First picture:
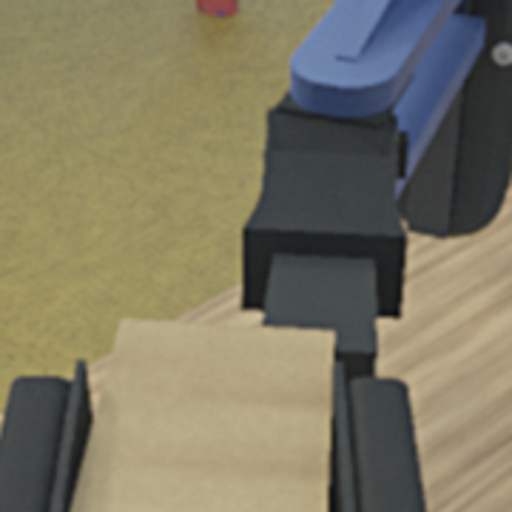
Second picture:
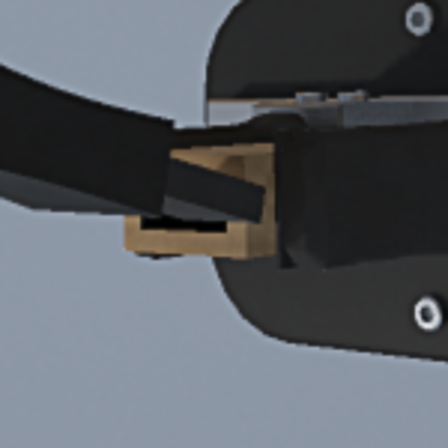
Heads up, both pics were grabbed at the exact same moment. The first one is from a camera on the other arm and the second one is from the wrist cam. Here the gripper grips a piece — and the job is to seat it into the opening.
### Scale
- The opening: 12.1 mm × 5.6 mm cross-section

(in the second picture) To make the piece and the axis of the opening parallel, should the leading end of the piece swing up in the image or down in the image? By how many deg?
up, 14°

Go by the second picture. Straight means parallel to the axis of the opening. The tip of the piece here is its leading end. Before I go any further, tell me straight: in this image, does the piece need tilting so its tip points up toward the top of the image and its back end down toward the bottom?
Yes

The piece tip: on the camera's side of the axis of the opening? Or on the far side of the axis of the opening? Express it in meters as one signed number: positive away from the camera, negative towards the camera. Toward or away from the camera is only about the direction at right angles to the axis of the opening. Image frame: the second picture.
-0.008

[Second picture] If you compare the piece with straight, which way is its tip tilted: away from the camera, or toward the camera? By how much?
Away from the camera, 2 degrees

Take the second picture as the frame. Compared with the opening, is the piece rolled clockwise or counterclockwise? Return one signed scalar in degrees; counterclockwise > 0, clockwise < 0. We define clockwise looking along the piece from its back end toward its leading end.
-1
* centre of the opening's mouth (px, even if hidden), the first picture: [227, 374]
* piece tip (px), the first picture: [317, 368]
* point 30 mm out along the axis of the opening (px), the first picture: [254, 185]
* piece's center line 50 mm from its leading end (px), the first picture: [328, 186]
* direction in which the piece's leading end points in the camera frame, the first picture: [-0.08, 0.46, -0.89]
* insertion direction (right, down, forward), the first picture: [-0.08, 0.66, -0.74]
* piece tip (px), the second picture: [226, 203]
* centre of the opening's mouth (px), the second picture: [182, 204]
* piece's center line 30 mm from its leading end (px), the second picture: [41, 148]
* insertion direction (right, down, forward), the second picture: [0.68, -0.01, 0.73]
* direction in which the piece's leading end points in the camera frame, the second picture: [0.66, 0.24, 0.71]
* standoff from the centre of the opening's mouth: 0.002 m
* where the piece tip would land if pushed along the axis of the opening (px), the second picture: [236, 202]
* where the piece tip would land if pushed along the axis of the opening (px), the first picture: [316, 383]

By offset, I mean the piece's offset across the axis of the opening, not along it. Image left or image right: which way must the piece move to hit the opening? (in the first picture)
Image left
